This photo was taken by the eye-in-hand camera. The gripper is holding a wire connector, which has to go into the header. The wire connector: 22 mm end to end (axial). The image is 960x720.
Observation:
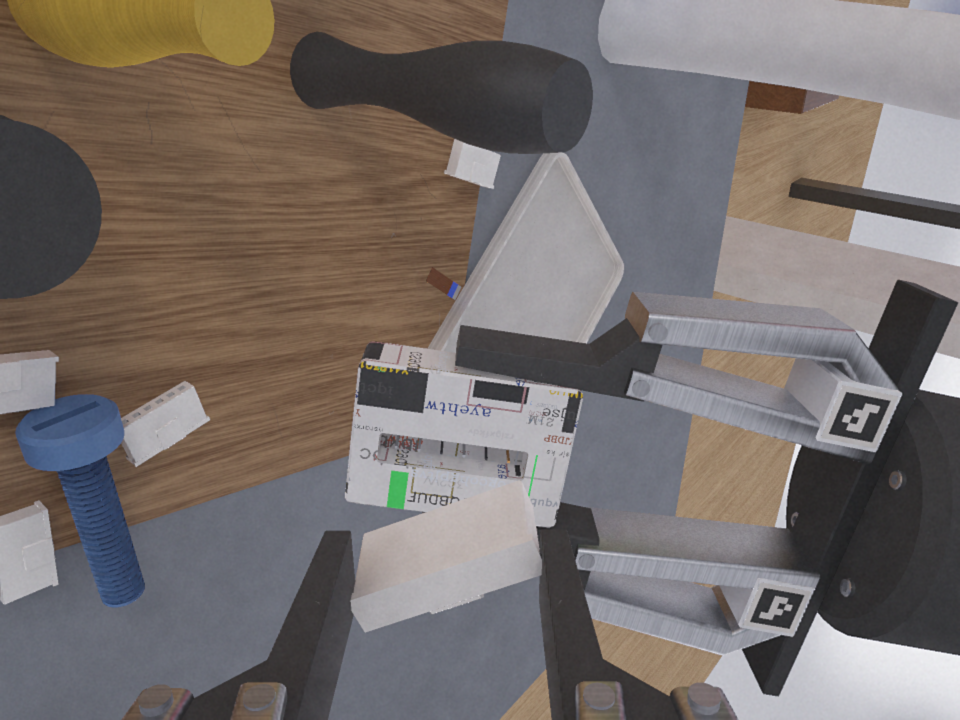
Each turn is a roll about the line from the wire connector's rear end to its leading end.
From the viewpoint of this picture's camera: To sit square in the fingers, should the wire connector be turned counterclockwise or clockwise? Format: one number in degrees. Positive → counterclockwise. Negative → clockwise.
-21
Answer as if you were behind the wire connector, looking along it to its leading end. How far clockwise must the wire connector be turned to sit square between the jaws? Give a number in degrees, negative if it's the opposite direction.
21
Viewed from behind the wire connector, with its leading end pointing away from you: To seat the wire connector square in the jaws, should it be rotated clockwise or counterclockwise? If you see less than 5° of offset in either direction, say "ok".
clockwise
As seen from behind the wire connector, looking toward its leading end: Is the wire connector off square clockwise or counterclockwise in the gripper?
counterclockwise
